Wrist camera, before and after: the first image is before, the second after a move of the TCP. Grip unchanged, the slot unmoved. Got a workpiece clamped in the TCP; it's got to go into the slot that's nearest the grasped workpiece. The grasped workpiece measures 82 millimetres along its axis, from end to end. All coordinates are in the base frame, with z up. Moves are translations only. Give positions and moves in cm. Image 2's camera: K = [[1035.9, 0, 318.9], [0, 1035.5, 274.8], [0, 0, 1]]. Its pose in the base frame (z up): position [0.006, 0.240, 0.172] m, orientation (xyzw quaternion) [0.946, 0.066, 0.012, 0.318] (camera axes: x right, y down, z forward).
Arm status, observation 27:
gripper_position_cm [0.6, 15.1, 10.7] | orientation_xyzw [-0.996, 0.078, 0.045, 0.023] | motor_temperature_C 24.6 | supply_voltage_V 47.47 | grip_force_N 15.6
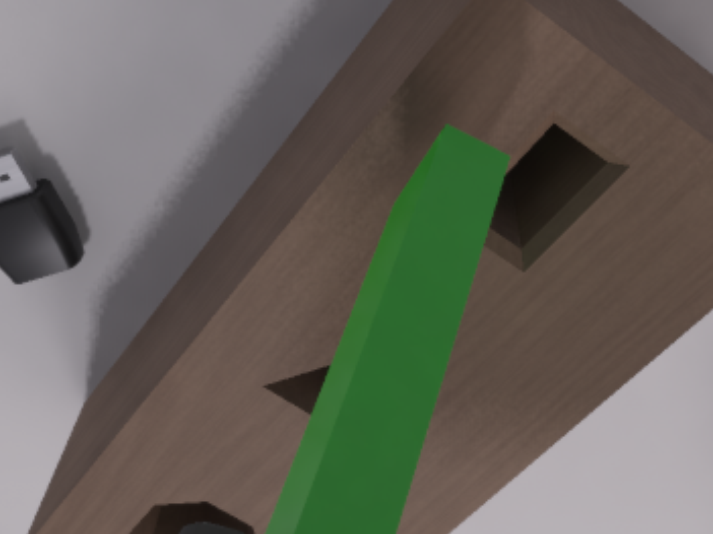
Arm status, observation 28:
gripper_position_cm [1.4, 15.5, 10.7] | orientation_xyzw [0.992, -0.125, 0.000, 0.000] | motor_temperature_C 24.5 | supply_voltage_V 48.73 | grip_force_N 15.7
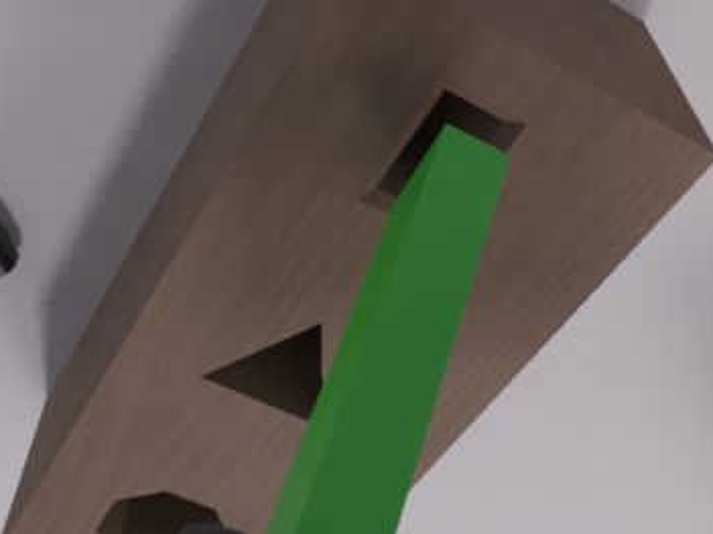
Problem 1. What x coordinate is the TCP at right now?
1.4

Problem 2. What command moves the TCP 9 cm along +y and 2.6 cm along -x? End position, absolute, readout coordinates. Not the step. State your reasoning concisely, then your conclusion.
Now at [1.4, 15.5, 10.7]
Move by [-2.6, 9.0, 0.0]
x: 1.4 - 2.6 = -1.2
y: 15.5 + 9.0 = 24.5
z: 10.7 + 0.0 = 10.7
Answer: [-1.2, 24.5, 10.7]

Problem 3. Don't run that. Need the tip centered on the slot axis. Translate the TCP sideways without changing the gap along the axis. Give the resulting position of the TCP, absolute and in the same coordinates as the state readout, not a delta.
[1.4, 15.3, 10.7]

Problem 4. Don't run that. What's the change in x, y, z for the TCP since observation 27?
[0.8, 0.4, 0.0]
